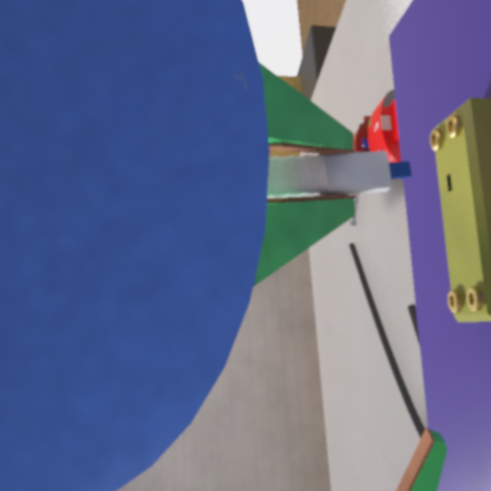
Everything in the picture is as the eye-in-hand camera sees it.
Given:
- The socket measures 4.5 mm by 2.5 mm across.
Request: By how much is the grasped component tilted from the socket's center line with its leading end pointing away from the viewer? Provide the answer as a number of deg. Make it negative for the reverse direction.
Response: -0.8

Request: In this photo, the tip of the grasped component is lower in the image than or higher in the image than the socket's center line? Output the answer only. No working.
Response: higher

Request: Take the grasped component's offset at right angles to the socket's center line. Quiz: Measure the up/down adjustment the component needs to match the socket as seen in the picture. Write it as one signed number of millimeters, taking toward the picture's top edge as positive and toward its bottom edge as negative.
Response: -3.6 mm

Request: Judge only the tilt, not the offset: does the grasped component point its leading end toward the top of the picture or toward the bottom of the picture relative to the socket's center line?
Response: up

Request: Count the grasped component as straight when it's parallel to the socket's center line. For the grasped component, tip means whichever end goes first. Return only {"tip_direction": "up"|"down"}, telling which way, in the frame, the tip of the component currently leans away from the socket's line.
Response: {"tip_direction": "up"}

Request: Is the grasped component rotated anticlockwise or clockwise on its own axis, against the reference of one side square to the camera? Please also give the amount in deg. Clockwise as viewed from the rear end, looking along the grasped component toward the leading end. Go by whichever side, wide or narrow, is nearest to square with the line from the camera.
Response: Hard to tell from this view: probably between 7.0° clockwise and 32.0° anticlockwise. I'd look again from closer, or from another side.

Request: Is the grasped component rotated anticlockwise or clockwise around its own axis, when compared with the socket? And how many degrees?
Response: Hard to tell from this view: probably between 22.0° clockwise and 17.0° anticlockwise. A closer look or another angle would help.

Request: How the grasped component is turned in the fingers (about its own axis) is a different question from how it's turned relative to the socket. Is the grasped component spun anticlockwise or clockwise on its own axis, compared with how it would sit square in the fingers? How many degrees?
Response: Hard to tell from this view: probably between 5.0° clockwise and 34.0° anticlockwise. I'd look again from closer, or from another side.
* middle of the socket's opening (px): (449, 182)
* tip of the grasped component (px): (409, 169)
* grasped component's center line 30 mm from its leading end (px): (292, 177)
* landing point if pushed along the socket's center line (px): (447, 169)
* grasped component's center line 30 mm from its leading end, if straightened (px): (292, 170)
